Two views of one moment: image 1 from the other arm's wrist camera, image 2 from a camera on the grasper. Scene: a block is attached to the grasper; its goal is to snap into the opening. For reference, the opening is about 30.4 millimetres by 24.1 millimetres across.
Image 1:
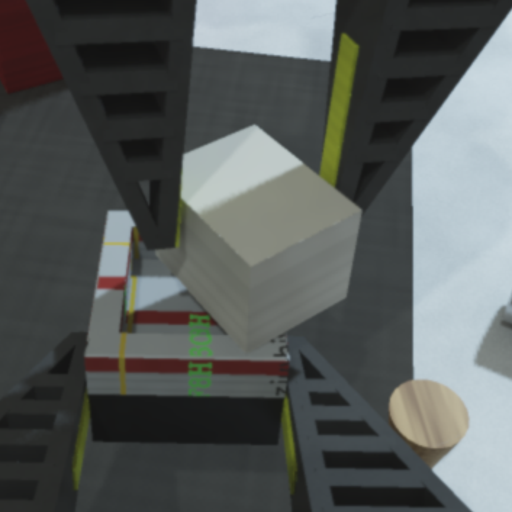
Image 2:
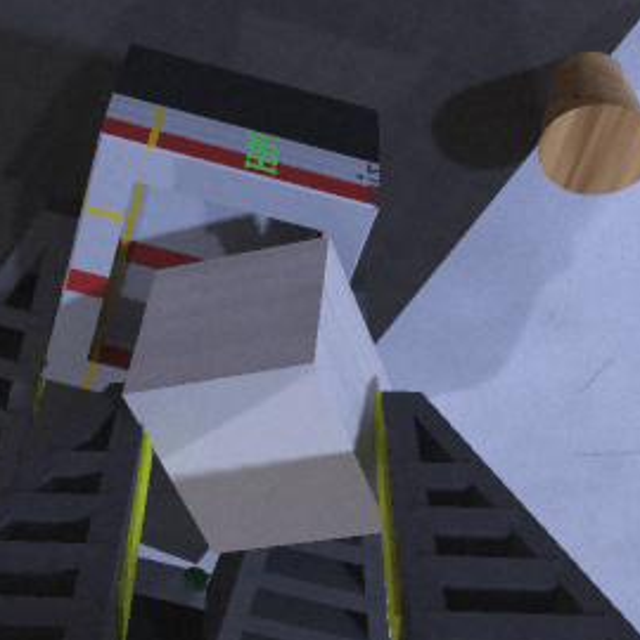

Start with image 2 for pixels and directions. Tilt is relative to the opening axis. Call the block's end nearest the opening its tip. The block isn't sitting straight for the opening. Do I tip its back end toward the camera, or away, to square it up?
Toward

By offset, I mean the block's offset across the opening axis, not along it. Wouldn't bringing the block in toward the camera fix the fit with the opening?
Yes

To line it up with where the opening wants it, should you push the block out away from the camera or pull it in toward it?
Pull in

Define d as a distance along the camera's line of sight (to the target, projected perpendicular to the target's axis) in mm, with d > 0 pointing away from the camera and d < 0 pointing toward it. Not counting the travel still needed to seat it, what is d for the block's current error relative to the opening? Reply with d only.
3.1

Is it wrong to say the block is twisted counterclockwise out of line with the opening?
No

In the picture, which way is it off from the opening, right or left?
right

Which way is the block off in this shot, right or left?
It's off to the right.

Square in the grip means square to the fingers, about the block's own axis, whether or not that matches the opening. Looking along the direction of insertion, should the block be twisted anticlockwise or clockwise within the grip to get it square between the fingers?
clockwise

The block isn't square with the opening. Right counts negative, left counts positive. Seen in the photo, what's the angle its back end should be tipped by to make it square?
-2.4°

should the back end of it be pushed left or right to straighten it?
right
